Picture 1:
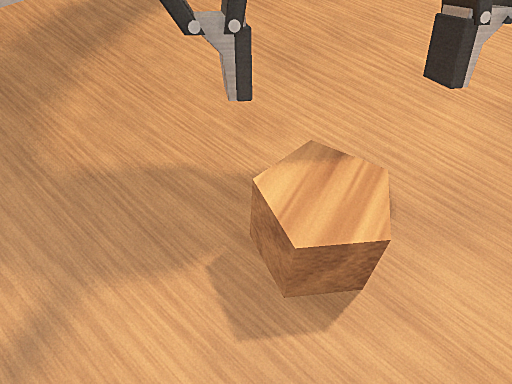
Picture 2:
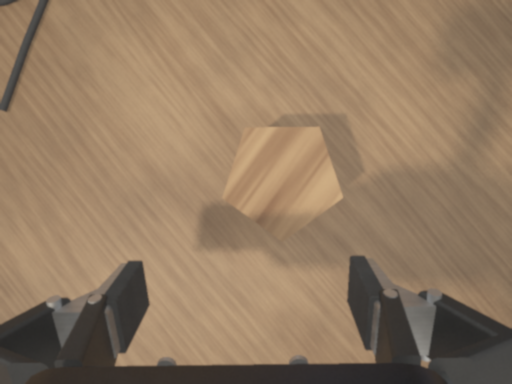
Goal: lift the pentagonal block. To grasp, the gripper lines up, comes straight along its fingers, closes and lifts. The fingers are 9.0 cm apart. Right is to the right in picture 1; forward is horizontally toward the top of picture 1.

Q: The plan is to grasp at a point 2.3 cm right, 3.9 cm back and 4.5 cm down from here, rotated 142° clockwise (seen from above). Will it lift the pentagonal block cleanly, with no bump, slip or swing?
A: No
